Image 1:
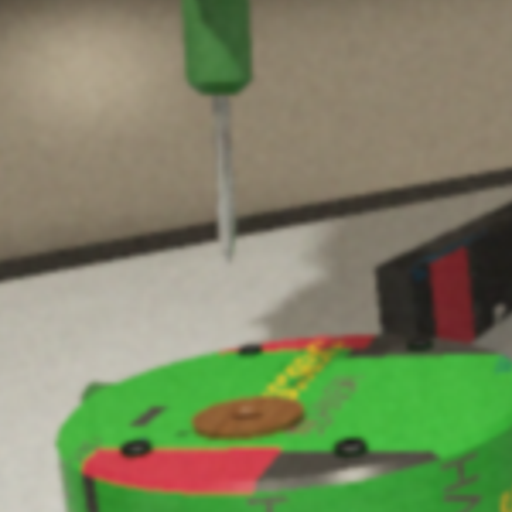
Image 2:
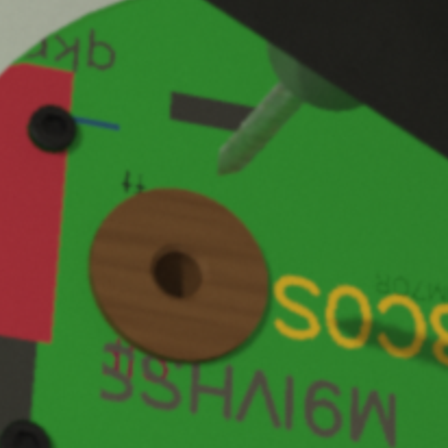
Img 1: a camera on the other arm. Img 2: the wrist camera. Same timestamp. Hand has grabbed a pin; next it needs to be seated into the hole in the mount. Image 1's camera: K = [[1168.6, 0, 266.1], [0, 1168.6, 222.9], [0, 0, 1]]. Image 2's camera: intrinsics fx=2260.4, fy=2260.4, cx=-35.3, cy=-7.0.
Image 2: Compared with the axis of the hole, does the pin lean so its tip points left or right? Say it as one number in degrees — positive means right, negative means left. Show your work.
Tip at (219, 173)
20 mm back along its center line: (299, 83)
If it were straight, that would be at (299, 66)
The difference has a component of 1.5 px left
At about 12.52 px/mm, that's 1.5 / 12.52 = 0.1 mm
Its top leans asin(0.1 / 20) = 0° that way
Final answer: 0

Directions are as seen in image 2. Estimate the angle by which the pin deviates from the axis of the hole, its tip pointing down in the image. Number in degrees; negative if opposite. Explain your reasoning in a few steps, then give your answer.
Tip at (219, 173)
20 mm back along its center line: (299, 83)
If it were straight, that would be at (299, 66)
The difference has a component of 17.1 px down in the image
At about 11.71 px/mm, that's 17.1 / 11.71 = 1.5 mm
Its top leans asin(1.5 / 20) = 4° that way, so its tip points up in the image
Final answer: -4

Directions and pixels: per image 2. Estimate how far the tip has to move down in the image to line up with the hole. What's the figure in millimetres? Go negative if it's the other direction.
-0.9

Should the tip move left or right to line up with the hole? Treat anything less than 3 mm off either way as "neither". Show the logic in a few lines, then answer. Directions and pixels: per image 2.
Tip at (219, 173), hole at (180, 272)
Gap along the axis ≈ 23.6 mm
Pushed straight in, it lands at (140, 278)
Its miss has a component of 40.2 px left
Scale that way ≈ 10.36 px/mm
Offset = 40.2 / 10.36 = 3.9 mm
Final answer: Right
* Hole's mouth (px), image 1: (247, 413)
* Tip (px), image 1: (229, 264)
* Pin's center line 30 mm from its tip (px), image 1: (218, 55)
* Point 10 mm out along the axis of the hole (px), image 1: (240, 349)
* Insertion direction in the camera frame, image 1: [0.12, 0.98, 0.14]
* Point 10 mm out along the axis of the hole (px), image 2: (213, 230)
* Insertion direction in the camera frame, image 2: [-0.21, 0.48, 0.85]
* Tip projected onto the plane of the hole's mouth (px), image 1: (248, 421)
